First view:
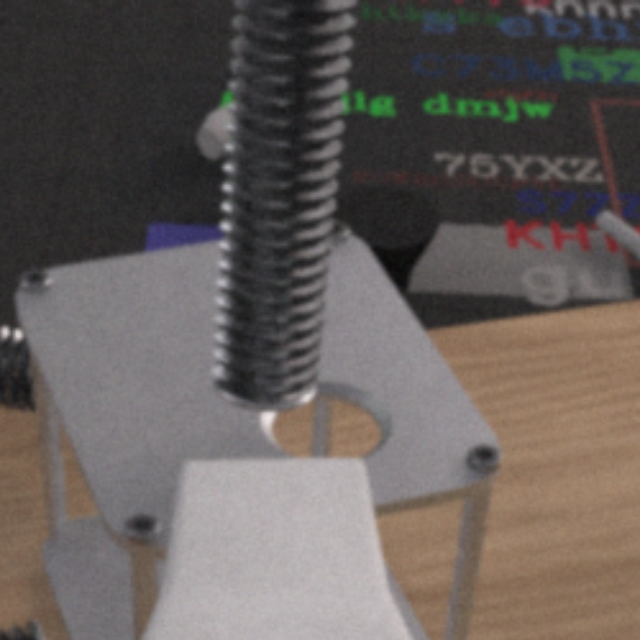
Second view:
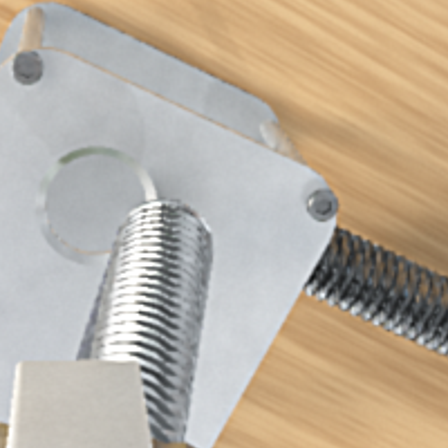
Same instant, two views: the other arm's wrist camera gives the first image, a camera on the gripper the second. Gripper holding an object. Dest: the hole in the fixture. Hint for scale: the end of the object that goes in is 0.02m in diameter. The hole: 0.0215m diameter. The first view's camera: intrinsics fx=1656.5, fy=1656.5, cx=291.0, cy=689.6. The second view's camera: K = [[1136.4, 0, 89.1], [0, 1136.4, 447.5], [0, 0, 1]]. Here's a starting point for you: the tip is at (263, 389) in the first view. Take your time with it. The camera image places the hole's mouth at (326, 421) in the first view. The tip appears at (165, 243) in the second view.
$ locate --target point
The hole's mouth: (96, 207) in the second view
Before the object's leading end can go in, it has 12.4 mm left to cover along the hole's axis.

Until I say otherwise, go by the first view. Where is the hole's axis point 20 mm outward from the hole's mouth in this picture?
(332, 335)
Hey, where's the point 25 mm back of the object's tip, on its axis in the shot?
(274, 260)
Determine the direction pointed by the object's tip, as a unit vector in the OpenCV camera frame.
[-0.08, 0.80, 0.59]
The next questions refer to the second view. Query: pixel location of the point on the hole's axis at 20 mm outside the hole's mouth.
(98, 237)
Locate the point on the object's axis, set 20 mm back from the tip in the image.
(154, 287)
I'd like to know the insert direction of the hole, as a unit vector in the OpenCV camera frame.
[-0.02, -0.47, 0.88]
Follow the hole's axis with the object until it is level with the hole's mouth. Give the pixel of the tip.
(160, 224)
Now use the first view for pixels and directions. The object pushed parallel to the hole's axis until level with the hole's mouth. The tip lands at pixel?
(262, 442)
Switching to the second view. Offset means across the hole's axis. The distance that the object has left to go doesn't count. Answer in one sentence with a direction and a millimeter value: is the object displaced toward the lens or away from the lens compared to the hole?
It is displaced 6.0 mm away from the lens.
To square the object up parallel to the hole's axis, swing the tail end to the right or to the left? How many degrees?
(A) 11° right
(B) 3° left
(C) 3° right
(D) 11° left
A
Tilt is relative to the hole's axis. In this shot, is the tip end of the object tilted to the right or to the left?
It's tilted to the right.
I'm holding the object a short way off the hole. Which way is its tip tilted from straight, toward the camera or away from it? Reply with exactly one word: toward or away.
toward
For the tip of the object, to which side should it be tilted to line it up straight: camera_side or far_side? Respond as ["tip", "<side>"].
["tip", "far_side"]
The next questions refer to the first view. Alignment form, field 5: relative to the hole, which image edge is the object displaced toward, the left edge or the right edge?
Left edge
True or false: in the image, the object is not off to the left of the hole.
False
